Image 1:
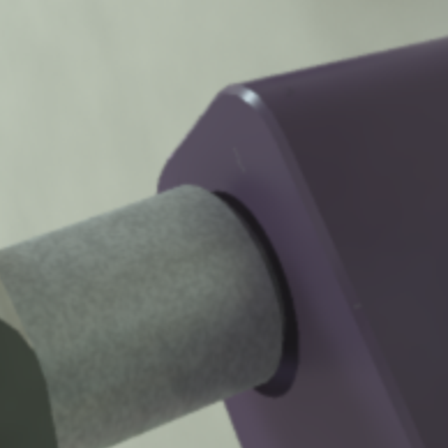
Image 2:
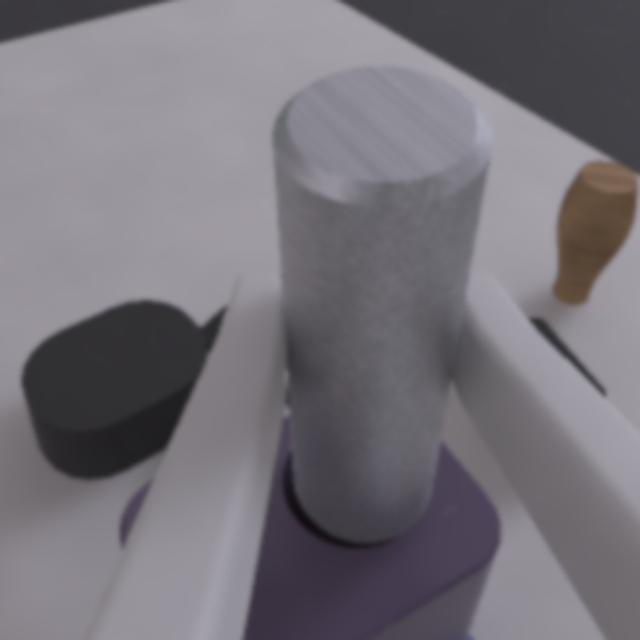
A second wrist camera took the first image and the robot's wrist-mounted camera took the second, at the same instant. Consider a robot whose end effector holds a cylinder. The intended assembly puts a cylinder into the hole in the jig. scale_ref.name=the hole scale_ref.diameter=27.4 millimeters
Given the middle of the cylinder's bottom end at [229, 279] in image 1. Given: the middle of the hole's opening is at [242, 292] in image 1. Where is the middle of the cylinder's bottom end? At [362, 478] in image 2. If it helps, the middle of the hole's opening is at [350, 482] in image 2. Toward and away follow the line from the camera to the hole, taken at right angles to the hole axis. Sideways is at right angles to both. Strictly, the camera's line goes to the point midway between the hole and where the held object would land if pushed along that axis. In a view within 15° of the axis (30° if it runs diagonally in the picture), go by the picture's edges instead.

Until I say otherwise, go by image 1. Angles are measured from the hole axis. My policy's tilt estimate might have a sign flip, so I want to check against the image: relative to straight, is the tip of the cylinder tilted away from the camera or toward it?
The tip is tilted away from the camera.

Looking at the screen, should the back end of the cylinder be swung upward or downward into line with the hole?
upward

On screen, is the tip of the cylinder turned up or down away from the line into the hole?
up
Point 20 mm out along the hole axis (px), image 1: [104, 330]
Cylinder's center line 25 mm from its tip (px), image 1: [65, 341]
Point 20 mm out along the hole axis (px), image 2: [358, 419]
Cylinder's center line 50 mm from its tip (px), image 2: [370, 320]
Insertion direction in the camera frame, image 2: [0.00, 0.79, 0.61]
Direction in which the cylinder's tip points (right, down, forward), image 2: [0.06, 0.73, 0.68]
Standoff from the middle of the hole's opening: 0.0015 m
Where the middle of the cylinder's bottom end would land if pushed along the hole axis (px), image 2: [361, 483]
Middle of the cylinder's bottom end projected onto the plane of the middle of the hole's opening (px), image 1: [239, 276]
